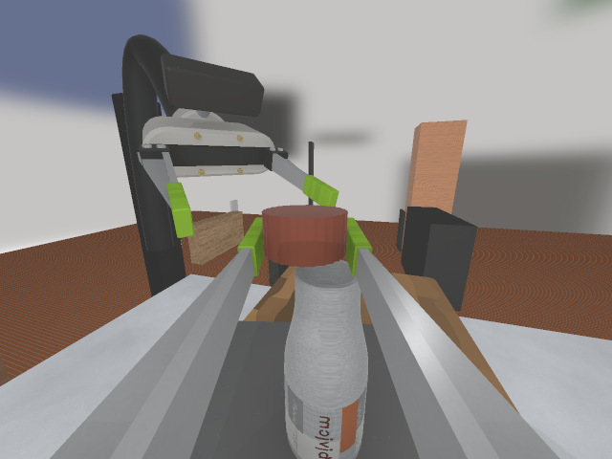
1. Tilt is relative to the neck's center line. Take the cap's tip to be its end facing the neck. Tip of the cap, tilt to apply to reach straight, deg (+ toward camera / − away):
-2°
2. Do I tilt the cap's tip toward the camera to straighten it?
No.
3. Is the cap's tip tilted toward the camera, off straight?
Yes.
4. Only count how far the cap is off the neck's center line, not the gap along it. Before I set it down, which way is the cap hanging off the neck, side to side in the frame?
Left
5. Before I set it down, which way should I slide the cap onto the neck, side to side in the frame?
Right
